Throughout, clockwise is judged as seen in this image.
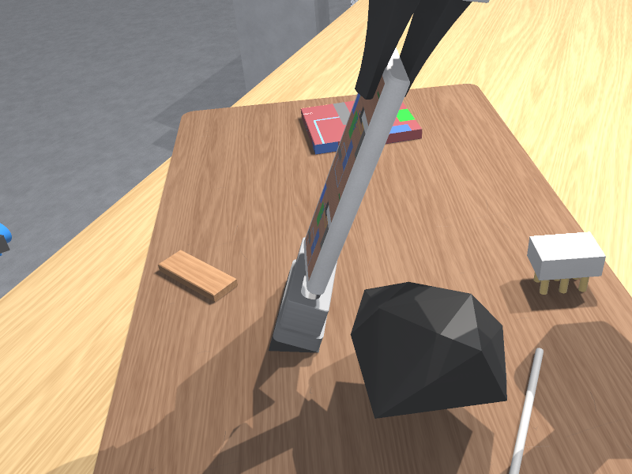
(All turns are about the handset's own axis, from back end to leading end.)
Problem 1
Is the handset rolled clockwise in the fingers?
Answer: Yes
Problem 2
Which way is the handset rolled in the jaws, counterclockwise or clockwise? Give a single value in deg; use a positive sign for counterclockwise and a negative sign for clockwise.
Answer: -32
